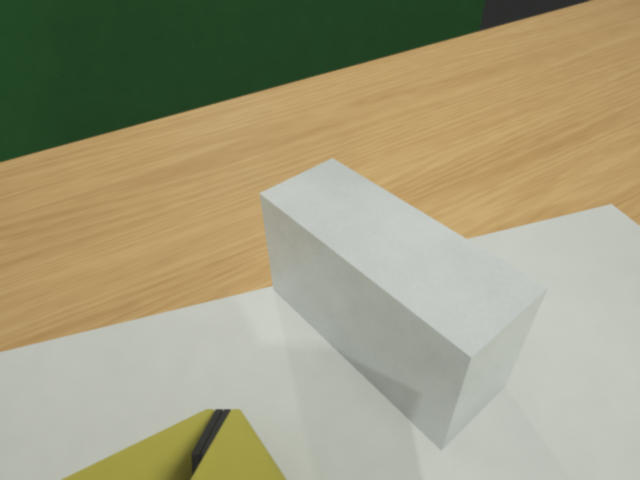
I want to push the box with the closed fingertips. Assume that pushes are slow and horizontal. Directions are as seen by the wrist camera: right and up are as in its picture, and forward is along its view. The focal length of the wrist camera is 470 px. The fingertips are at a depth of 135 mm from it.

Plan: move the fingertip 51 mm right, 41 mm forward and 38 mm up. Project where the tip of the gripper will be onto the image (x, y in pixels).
(381, 280)

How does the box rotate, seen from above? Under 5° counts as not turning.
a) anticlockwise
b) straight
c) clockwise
c

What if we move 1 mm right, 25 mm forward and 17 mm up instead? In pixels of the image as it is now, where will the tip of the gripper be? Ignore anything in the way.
(242, 348)

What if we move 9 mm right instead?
(255, 426)

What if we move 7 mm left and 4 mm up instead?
(200, 413)
